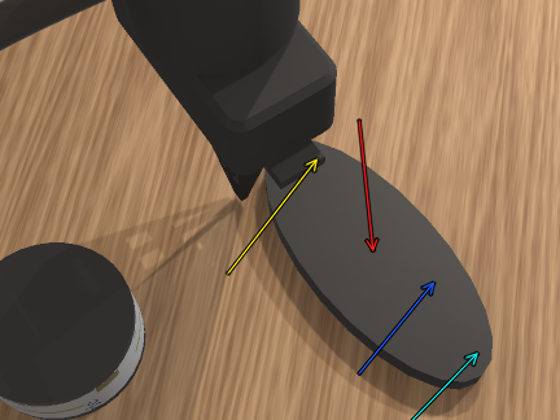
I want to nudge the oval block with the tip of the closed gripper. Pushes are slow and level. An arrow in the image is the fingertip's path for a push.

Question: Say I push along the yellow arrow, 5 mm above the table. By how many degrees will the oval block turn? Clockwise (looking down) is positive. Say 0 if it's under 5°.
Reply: 24
